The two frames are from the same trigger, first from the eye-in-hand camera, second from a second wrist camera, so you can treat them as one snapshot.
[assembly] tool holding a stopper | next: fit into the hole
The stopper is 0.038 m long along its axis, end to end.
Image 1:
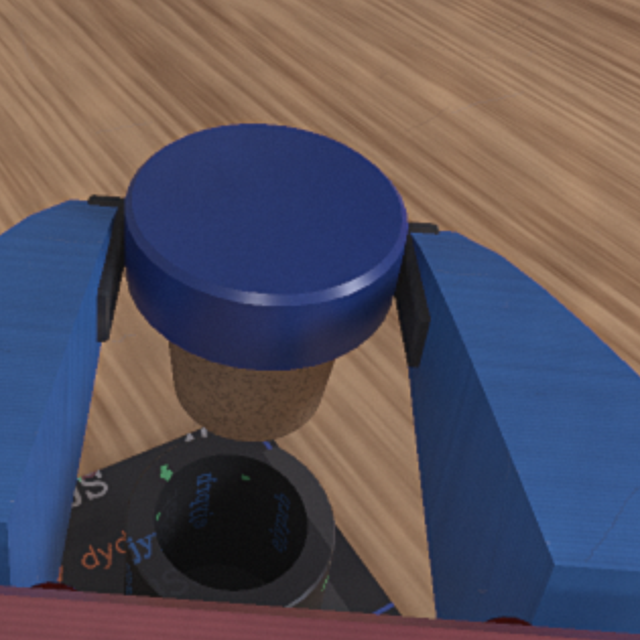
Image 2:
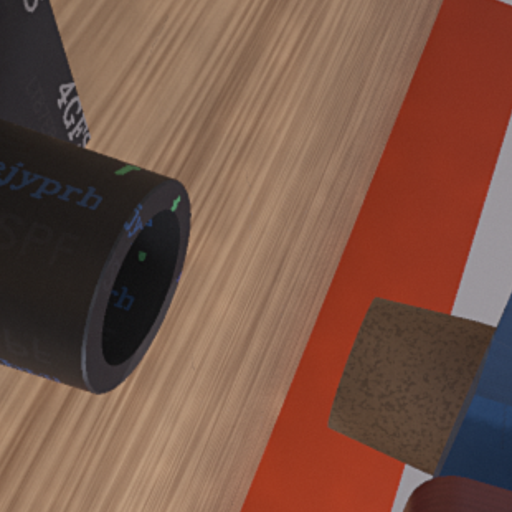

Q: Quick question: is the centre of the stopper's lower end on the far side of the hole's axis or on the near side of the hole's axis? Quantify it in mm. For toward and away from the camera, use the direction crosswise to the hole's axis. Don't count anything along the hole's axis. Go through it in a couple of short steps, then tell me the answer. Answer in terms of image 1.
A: Image 1: leading end at (248, 378), hole at (231, 517)
Image 2: leading end at (352, 361), hole at (143, 287)
Let g be the gap along the axis, d the offset away from image 1's camera, and s the offset to the right in image 1
s ≈ 0.3 mm
In image 1 it looks 21.3 mm out along the axis: 0.58 g + 0.81 d = 21.3
In image 2 it looks 36.4 mm out along the axis: 0.96 g + 0.26 d + 0.15 s = 36.4
Solving: g = 38.1 mm, d = -1.0 mm
=> 1.0 mm to the near side

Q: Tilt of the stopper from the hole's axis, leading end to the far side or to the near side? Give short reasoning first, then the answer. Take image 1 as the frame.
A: If it were straight, the stopper would be seen about 43° from end-on
It's seen about 41° from end-on
Its rear end leans 43 - 41 = 2° to the near side, so its leading end points to the far side
=> Far side
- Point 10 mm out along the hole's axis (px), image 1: (234, 483)
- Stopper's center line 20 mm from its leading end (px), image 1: (257, 290)
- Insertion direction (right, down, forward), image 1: [-0.07, 0.85, 0.53]
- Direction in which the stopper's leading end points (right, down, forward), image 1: [-0.06, 0.82, 0.57]
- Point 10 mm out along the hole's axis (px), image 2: (199, 306)
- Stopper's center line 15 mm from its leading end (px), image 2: (431, 389)
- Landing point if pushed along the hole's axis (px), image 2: (140, 291)
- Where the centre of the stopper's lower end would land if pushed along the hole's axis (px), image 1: (231, 523)
